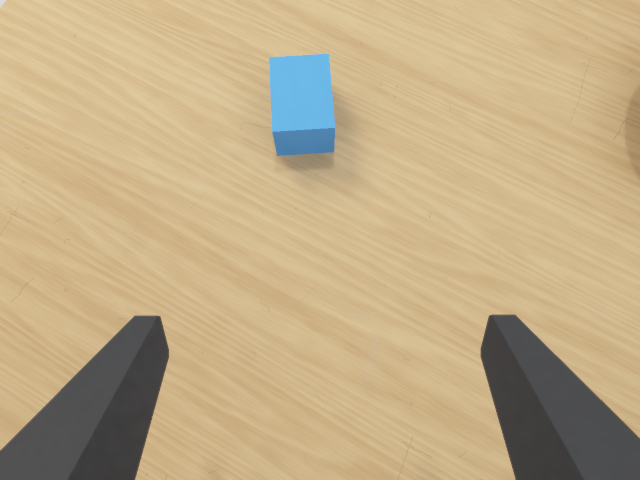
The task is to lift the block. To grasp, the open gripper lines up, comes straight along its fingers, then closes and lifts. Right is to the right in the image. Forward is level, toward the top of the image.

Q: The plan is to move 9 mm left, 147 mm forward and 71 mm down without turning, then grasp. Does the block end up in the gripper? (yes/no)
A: no

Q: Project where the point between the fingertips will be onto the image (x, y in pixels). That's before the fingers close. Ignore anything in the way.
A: [305, 41]
